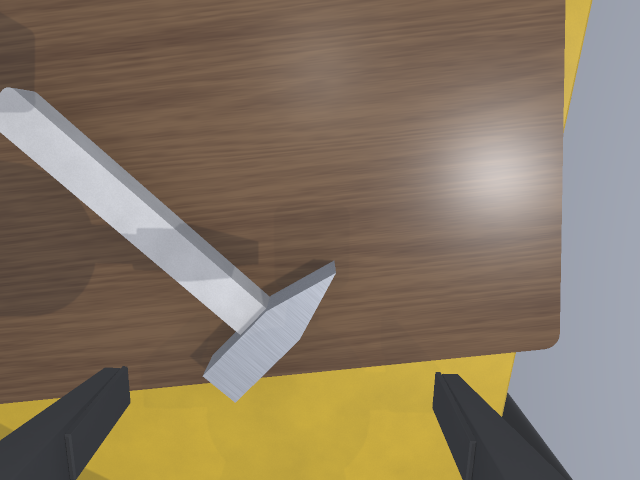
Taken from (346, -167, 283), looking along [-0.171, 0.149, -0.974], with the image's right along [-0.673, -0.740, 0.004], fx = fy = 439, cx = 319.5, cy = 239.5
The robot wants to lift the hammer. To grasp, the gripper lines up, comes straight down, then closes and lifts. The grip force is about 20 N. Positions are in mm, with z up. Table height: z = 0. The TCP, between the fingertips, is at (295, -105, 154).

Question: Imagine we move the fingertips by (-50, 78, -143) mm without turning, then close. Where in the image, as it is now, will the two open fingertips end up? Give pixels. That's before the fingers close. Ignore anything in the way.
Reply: (194, 387) and (337, 390)

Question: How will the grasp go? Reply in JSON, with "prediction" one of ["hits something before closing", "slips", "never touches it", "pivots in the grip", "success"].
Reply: {"prediction": "slips"}
